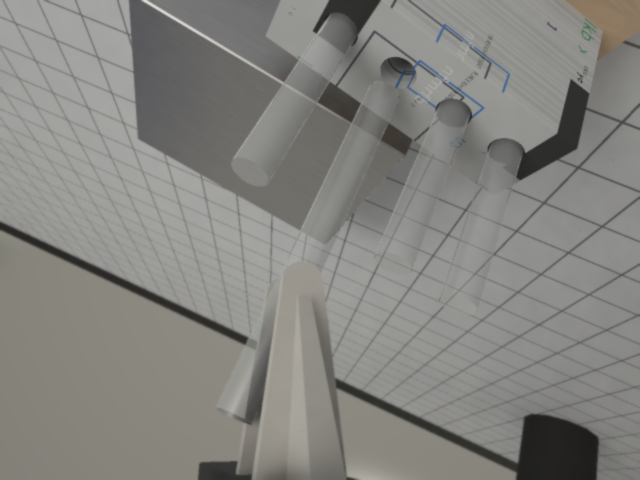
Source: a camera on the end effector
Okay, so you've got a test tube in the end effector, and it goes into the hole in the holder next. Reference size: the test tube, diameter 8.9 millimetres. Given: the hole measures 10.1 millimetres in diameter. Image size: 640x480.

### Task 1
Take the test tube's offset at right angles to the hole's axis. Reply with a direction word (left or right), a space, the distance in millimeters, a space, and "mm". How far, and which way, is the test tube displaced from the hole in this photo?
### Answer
left 1.0 mm

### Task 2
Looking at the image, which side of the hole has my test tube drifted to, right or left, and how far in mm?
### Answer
Left, 1.0 mm

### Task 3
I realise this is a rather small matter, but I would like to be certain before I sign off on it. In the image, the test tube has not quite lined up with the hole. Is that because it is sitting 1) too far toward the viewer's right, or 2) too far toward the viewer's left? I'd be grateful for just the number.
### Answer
2

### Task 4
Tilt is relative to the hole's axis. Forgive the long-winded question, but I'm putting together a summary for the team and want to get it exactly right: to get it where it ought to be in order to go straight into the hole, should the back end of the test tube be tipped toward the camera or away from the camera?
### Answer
Toward

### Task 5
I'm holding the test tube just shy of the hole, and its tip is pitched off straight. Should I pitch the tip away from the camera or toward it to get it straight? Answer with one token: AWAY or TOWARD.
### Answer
AWAY

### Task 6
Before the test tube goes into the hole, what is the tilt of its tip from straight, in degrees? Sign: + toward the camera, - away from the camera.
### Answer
+11°

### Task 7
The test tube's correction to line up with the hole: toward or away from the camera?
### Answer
Toward
